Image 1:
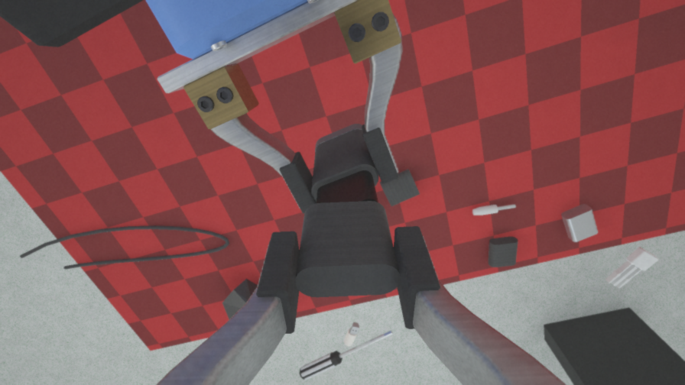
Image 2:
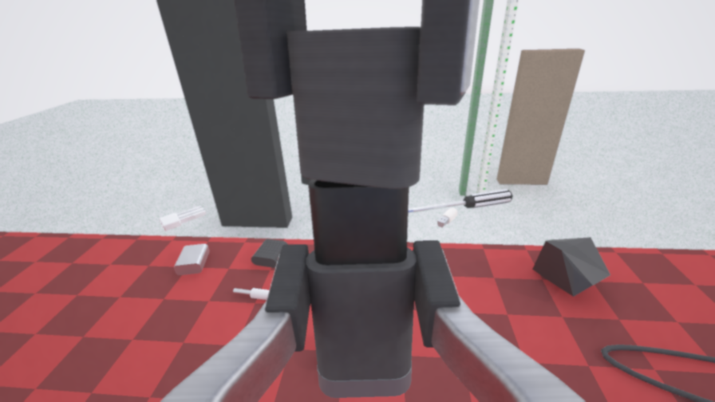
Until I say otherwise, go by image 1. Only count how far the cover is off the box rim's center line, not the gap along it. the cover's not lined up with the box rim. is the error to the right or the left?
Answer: to the left
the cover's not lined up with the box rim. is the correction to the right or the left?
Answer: to the right
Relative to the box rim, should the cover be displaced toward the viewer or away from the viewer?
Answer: Away from the viewer
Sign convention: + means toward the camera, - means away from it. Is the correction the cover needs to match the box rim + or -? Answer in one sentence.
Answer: The correction is -.
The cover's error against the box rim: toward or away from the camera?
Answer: Toward
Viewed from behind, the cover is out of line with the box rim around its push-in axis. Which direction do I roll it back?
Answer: Counterclockwise
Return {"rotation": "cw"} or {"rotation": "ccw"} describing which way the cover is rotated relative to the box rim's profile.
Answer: {"rotation": "cw"}
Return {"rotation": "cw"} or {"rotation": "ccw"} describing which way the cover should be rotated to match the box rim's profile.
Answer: {"rotation": "ccw"}
